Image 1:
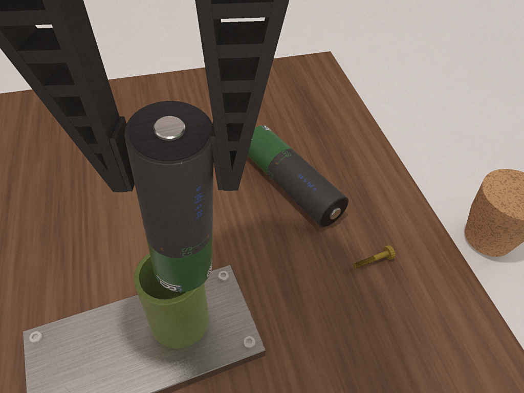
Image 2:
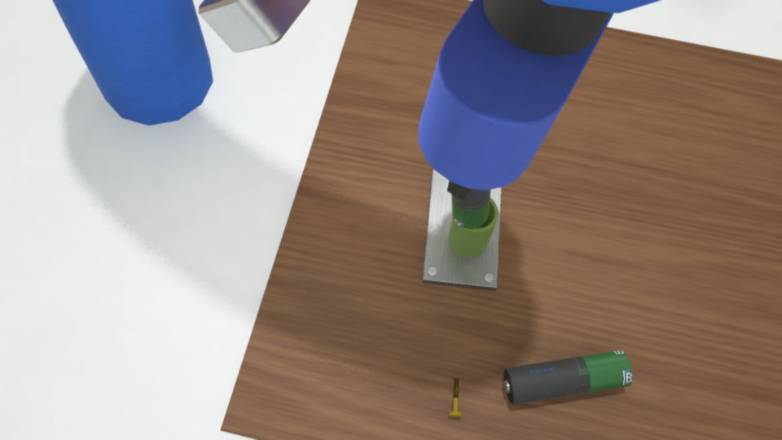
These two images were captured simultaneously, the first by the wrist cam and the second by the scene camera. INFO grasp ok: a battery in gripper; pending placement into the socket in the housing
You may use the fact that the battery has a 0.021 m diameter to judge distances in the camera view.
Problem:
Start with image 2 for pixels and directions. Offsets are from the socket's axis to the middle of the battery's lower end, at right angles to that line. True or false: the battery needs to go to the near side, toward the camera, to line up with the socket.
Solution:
False
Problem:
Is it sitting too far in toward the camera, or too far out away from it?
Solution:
Too far in toward the camera
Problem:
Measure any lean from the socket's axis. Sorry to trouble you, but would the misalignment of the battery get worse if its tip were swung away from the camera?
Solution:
Yes
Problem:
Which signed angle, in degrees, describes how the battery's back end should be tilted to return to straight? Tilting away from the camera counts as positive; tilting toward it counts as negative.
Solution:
+3°
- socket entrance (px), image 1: (168,273)
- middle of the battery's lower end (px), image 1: (183,265)
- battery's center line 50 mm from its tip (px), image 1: (174,181)
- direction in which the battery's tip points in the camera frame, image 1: [-0.10, 0.58, 0.81]
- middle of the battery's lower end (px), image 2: (470,212)
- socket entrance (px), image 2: (476,211)
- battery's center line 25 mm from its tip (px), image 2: (470,193)
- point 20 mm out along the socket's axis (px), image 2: (481,196)
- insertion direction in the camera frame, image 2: [-0.02, 0.43, 0.90]
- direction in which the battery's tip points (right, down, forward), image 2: [0.09, 0.41, 0.91]
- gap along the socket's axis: 9.5 mm
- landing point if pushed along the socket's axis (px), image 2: (468,219)
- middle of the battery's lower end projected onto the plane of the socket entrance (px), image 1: (185,278)
